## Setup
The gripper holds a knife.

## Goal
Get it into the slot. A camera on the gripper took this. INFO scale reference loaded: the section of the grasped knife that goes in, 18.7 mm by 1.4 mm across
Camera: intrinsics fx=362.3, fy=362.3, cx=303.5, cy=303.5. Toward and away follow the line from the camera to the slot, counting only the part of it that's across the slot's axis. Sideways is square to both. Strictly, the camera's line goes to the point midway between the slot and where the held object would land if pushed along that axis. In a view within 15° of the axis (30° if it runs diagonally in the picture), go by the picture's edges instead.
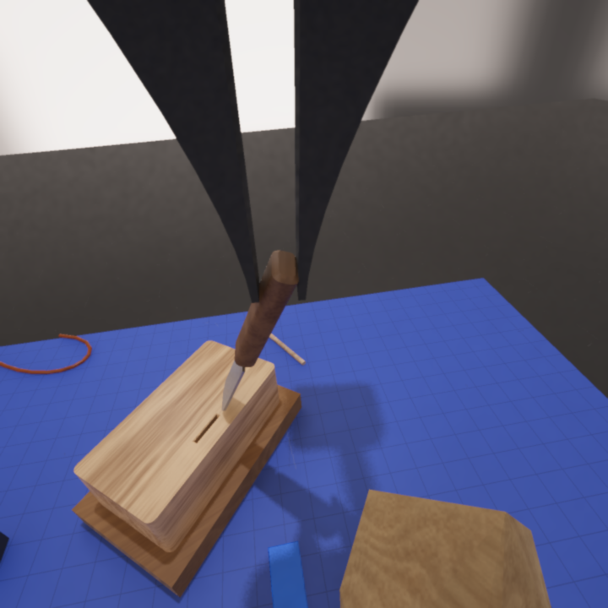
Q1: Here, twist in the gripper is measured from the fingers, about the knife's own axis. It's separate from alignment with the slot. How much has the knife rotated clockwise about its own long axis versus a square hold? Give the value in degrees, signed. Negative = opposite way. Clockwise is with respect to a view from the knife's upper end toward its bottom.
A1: +1
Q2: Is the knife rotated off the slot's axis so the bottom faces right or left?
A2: Left
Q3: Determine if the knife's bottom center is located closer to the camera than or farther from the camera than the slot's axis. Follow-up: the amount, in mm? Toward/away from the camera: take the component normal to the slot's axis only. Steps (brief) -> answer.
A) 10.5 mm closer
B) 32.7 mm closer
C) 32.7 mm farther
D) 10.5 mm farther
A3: Bottom at (222, 400), slot at (206, 427)
Gap along the axis ≈ 4.3 mm
Pushed straight in, it lands at (224, 405)
Its miss has a component of 14.3 px farther from the camera
Scale that way ≈ 1.36 px/mm
Offset = 14.3 / 1.36 = 10.5 mm
=> D
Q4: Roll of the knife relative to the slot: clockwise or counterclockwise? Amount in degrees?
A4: Counterclockwise, 34°
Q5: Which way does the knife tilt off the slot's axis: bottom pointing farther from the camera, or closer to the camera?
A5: Farther
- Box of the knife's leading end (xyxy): [221, 391, 224, 410]
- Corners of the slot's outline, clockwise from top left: (216, 414), (219, 415), (196, 442), (193, 441)
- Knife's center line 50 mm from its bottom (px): (241, 360)
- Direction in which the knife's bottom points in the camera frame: [-0.35, 0.60, 0.72]
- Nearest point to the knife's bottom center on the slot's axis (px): (205, 423)
